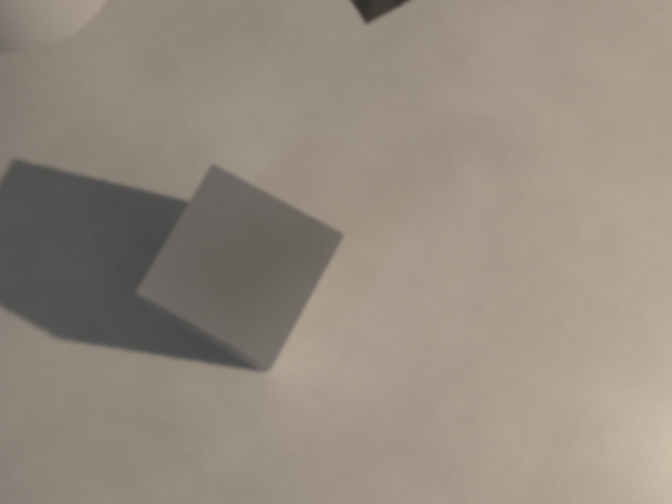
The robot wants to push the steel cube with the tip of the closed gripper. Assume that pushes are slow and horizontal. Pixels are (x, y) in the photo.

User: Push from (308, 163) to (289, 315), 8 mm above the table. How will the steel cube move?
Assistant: It slides, and turns clockwise by about 35° (seen from above).

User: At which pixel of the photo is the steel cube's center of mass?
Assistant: (240, 277)

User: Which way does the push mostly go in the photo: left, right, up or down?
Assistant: down
